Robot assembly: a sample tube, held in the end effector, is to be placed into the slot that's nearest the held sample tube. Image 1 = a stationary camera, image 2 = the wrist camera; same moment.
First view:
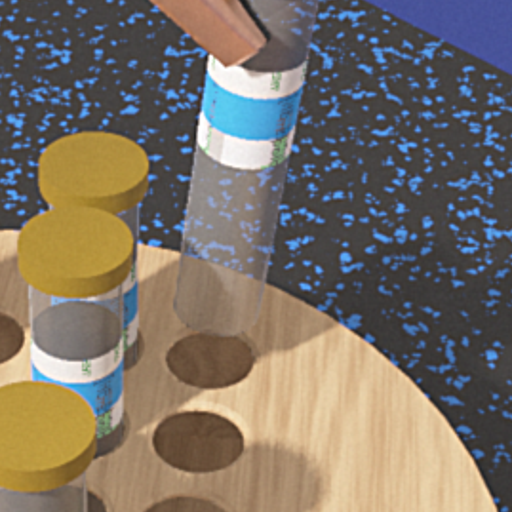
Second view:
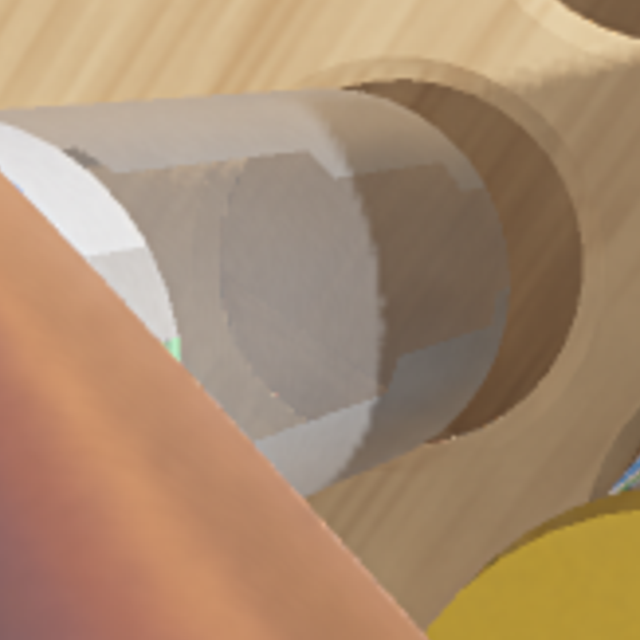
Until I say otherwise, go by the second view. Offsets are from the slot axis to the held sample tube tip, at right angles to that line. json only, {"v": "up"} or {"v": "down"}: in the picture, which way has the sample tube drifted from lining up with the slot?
{"v": "up"}

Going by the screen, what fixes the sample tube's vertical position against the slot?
Bring it lower

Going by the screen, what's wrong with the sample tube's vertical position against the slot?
It's high

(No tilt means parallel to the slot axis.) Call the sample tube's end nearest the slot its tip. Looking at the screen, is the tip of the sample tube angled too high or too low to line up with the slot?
Too low

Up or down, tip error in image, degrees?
Down 2°

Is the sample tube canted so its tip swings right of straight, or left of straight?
Right

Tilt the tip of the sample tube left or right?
Left

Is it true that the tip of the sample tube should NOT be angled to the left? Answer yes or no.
no
